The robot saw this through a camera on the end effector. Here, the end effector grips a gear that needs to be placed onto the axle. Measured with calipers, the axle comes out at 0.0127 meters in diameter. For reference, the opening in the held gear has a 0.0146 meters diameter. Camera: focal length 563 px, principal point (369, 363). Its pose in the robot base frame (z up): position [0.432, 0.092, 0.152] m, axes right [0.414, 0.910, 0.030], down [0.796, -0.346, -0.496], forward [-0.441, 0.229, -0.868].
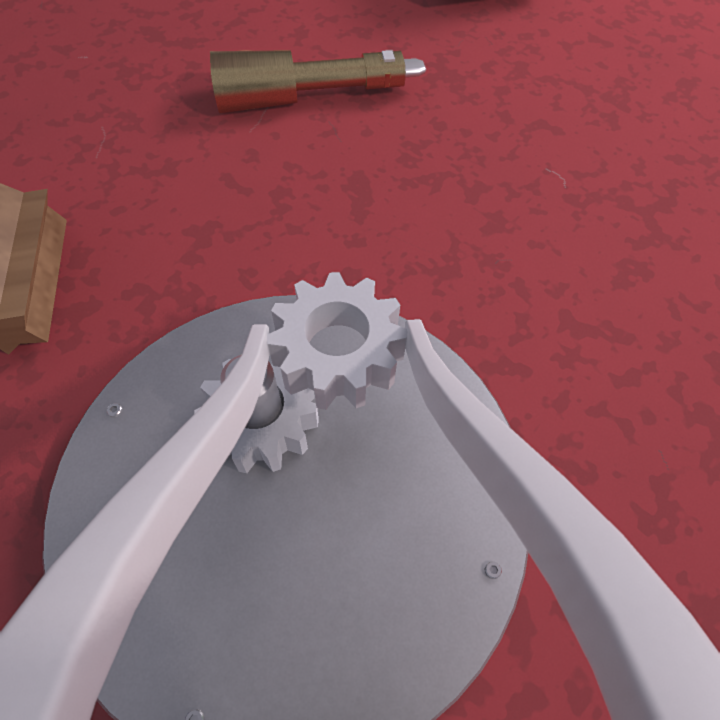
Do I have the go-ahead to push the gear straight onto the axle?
No. Move the gear 22.3 mm left and 0.9 mm to the near side. Then push it straight on.
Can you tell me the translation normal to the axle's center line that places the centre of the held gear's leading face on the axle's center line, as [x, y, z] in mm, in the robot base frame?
[-3.7, -22.0, 0.0]
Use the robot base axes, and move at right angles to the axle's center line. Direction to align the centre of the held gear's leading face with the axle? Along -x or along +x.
-x
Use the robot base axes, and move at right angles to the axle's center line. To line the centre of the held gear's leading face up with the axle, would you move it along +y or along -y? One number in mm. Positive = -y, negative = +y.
22.0
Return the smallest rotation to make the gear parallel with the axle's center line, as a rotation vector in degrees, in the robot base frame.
[0, 0, 0]
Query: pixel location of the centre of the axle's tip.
(246, 373)
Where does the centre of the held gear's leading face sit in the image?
(338, 350)
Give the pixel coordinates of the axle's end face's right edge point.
(266, 369)
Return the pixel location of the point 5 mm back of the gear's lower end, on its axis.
(337, 339)
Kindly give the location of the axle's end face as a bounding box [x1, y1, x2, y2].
[225, 355, 267, 391]
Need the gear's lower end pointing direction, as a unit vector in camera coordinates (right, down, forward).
[-0.03, 0.50, 0.87]
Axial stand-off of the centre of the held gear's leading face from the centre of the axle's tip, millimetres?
1.5 mm
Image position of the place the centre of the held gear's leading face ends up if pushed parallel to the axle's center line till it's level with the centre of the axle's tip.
(338, 353)
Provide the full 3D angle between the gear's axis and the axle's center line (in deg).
0
